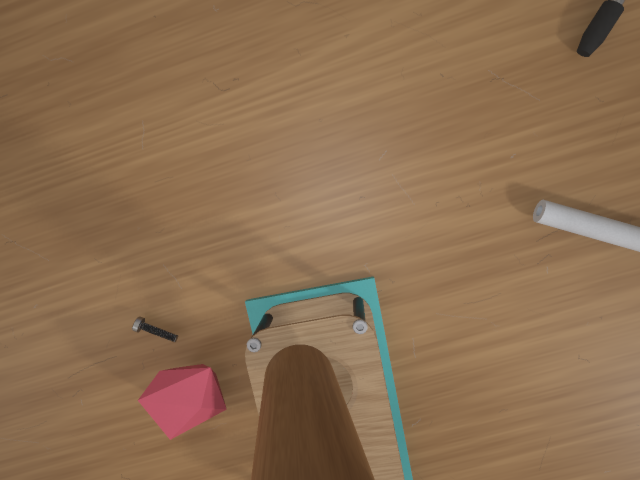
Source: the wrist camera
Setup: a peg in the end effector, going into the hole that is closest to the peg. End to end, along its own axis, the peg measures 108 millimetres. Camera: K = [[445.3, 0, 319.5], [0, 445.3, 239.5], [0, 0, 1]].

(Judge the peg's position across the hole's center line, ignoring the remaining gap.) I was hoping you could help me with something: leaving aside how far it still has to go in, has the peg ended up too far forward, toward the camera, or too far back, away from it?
forward

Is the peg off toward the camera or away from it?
toward

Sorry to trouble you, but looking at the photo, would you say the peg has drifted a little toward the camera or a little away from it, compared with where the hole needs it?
toward

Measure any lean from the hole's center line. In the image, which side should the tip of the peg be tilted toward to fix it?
Right

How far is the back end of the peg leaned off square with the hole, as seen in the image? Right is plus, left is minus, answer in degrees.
6.6°

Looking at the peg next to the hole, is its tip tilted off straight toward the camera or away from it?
Its tip is tilted off away from the camera.

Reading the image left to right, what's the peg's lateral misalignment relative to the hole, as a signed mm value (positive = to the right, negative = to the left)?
-9 mm

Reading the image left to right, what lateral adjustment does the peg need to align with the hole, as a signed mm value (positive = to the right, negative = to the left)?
+9 mm

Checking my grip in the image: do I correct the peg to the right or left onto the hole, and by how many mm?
Right, 9 mm
